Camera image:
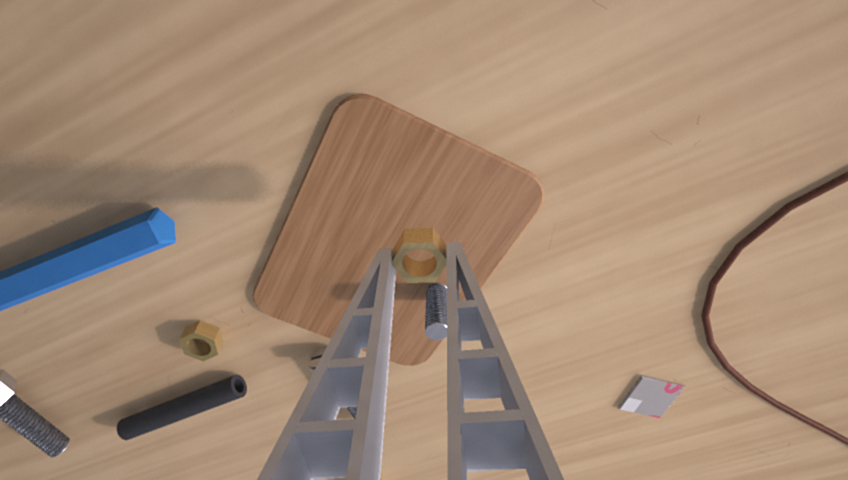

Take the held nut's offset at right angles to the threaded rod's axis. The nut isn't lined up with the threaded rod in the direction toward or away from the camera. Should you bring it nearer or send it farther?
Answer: Farther
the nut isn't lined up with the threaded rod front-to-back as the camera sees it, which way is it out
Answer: forward, toward the camera
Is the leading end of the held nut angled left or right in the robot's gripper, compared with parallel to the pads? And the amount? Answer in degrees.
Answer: 0°
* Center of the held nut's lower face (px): (420, 247)
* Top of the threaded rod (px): (437, 332)
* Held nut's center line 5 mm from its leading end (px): (419, 258)
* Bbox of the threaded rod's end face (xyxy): [425, 323, 449, 340]
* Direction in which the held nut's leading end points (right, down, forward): [0.03, -0.58, 0.81]
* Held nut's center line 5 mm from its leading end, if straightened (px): (419, 258)
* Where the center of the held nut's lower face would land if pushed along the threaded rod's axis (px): (421, 225)
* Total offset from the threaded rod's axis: 4.08 cm
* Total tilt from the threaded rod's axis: 1°
